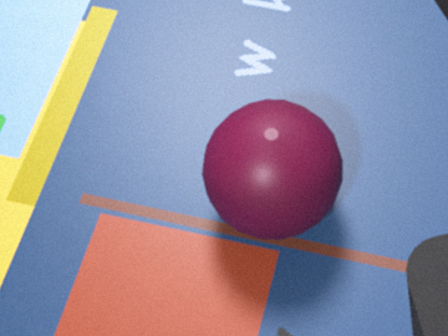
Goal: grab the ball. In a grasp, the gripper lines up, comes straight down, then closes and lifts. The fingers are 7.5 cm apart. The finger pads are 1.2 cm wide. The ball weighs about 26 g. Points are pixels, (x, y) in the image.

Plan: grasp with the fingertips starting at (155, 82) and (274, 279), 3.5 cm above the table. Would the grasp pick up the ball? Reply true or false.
false
